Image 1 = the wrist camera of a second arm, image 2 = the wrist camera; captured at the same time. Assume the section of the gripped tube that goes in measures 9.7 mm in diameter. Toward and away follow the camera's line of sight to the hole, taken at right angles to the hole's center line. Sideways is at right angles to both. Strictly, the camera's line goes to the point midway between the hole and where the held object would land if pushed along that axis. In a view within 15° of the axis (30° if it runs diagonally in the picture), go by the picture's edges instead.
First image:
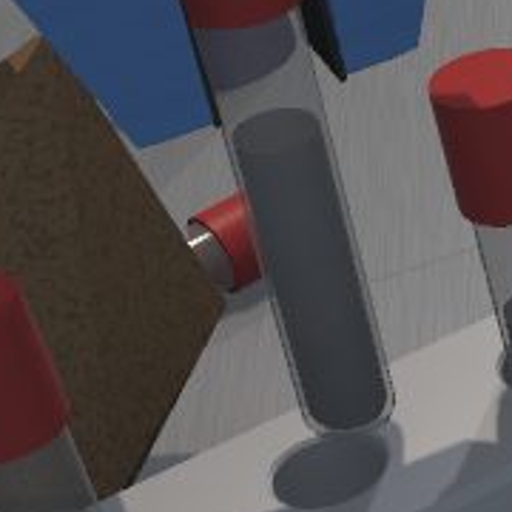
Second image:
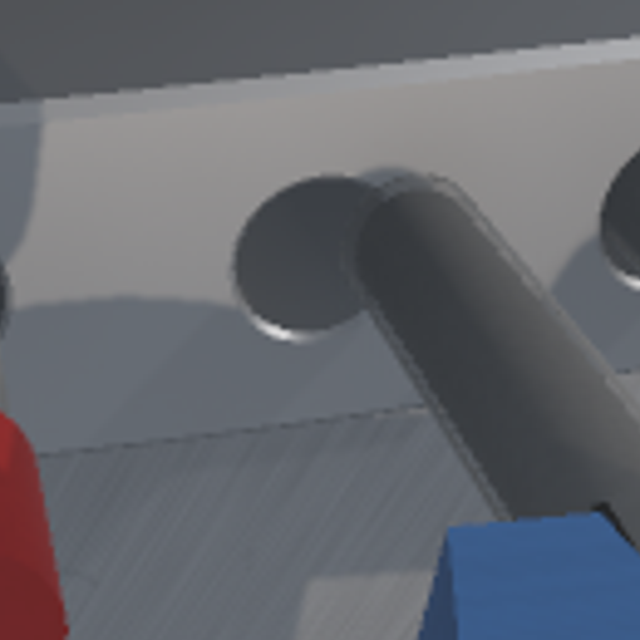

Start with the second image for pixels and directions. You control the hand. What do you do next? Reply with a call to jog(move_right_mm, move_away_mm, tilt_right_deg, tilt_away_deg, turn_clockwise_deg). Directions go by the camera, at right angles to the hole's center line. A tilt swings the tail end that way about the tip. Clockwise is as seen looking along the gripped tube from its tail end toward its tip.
jog(-5.7, -0.2, -1, -3, 0)
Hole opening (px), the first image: (326, 469)
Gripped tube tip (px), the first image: (350, 413)
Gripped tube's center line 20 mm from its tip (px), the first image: (307, 249)
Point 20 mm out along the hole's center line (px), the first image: (272, 306)
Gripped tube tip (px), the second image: (405, 234)
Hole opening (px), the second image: (319, 260)
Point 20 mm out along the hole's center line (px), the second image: (413, 421)
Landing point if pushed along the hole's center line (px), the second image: (391, 215)
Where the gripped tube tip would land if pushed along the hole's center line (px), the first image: (358, 436)

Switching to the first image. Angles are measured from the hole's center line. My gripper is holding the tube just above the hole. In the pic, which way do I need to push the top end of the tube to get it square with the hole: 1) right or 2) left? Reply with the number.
2

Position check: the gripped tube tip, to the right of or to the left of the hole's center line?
Right
